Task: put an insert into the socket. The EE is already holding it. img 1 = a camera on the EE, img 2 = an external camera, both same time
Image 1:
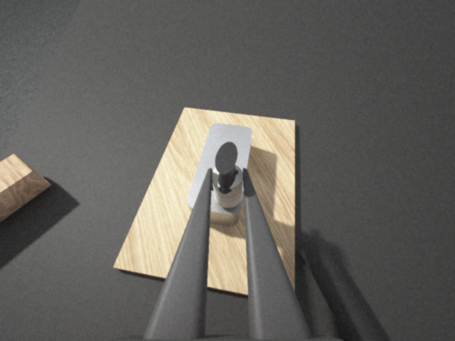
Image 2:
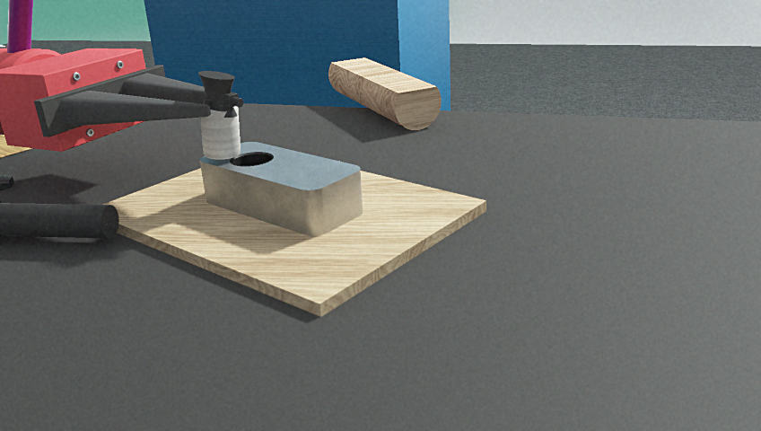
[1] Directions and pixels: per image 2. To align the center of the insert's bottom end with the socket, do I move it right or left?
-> Right
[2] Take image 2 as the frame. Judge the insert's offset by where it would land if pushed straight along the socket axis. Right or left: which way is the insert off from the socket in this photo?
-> It's off to the left.
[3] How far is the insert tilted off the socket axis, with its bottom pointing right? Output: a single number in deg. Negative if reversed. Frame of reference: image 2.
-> -3.7
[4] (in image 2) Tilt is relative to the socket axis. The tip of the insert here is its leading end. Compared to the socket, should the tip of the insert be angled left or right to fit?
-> Right.
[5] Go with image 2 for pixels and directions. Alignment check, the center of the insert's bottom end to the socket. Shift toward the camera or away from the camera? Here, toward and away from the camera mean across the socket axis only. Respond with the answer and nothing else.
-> Toward
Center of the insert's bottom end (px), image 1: (228, 196)
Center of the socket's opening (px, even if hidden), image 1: (221, 180)
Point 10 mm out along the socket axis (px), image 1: (221, 173)
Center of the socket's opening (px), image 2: (251, 159)
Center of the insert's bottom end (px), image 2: (222, 153)
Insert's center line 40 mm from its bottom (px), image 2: (217, 86)
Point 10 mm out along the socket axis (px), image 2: (249, 142)
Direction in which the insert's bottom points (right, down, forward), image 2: [-0.02, 0.92, 0.39]
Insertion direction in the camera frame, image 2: [0.05, 0.92, 0.39]
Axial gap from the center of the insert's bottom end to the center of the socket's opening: 3.0 mm
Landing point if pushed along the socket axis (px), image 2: (222, 158)
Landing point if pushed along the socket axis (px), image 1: (228, 198)
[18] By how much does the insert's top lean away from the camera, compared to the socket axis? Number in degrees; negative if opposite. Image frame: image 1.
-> 3.5
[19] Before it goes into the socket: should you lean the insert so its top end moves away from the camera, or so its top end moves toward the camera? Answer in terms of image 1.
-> toward
